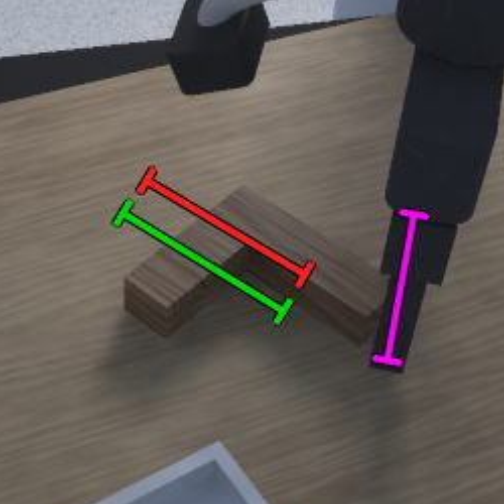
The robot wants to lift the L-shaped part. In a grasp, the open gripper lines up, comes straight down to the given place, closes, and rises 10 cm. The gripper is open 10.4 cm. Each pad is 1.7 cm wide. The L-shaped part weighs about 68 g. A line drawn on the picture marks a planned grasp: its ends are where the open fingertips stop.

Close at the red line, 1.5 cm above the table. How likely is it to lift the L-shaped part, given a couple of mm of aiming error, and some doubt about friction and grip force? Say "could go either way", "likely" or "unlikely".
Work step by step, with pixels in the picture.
Open fingertips: (146, 180) and (304, 274)
Way in: a finger hits the L-shaped part at (315, 254).
Answer: unlikely
